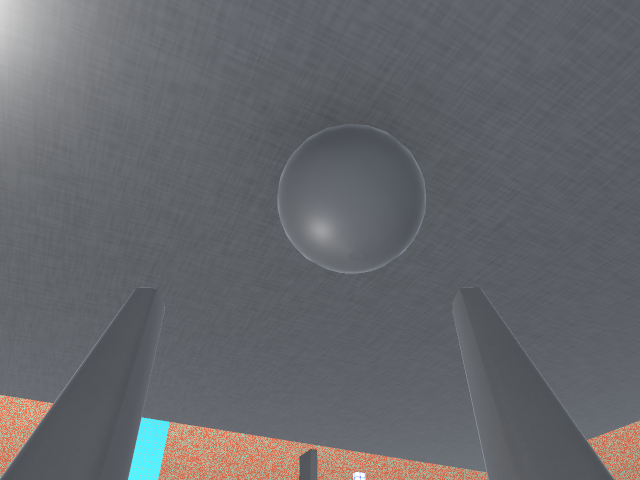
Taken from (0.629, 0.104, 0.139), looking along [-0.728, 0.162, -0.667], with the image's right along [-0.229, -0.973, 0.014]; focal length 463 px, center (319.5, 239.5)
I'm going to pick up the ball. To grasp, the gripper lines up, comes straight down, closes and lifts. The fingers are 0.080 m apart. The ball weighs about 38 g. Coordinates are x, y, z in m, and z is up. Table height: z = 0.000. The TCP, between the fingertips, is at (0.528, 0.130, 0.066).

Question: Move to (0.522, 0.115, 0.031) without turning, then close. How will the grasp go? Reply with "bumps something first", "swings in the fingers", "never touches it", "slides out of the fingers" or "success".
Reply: success
